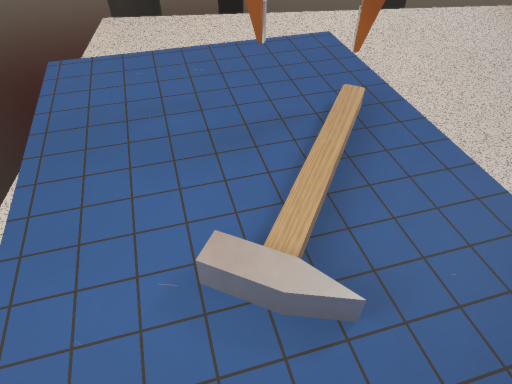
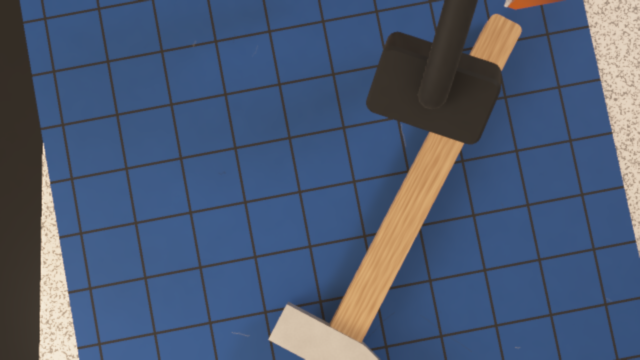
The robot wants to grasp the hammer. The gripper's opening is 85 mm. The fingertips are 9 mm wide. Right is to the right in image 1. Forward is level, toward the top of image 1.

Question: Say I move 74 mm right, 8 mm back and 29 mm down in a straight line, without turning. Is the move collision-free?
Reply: Yes.
